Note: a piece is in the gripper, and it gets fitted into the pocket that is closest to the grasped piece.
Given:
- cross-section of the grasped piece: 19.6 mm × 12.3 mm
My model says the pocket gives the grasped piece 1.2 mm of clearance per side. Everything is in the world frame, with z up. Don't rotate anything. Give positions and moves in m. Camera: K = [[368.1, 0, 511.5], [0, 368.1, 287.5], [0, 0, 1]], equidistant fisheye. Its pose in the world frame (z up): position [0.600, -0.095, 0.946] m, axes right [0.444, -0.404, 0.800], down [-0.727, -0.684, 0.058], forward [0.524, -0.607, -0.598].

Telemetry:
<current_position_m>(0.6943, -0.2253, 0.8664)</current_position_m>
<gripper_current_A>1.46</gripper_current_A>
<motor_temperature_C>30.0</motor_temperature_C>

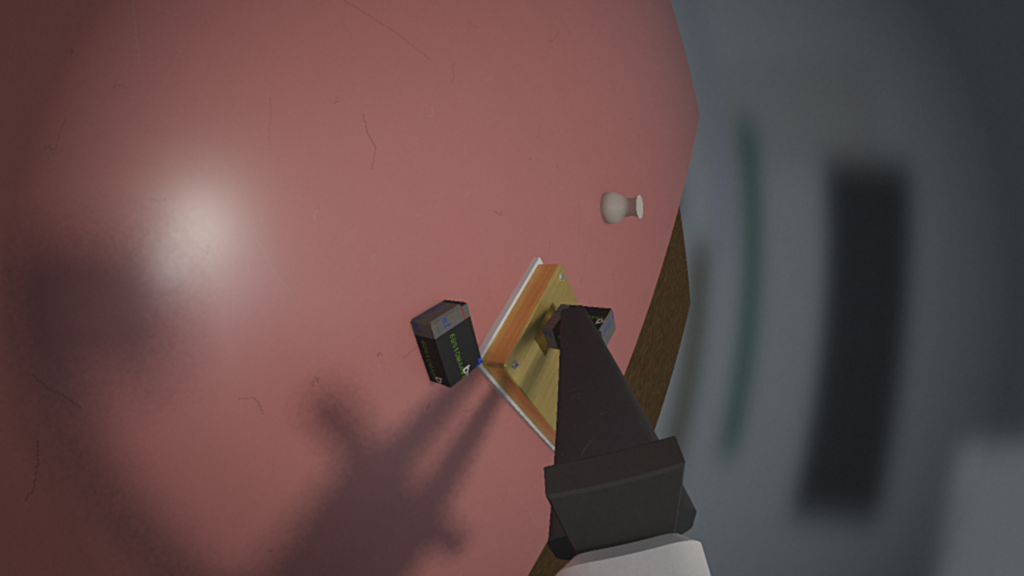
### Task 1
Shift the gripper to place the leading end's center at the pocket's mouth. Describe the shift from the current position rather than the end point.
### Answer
(0.0001, -0.0040, -0.0039)

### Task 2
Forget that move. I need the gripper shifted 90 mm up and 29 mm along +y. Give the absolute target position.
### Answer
(0.6943, -0.1963, 0.9564)
